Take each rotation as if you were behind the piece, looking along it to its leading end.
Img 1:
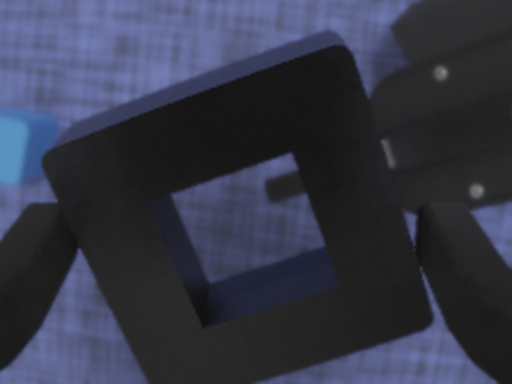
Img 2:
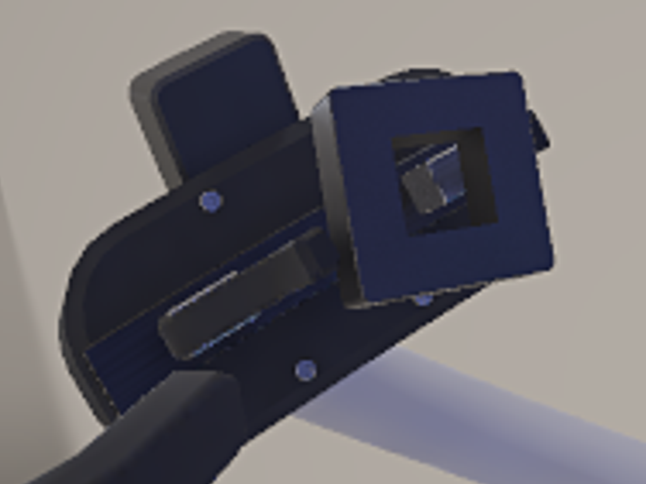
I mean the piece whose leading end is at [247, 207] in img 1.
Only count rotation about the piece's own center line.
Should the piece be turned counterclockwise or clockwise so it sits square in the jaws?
Clockwise

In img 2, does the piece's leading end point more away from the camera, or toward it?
Toward

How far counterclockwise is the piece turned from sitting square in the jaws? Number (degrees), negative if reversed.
20

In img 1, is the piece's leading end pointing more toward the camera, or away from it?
Away
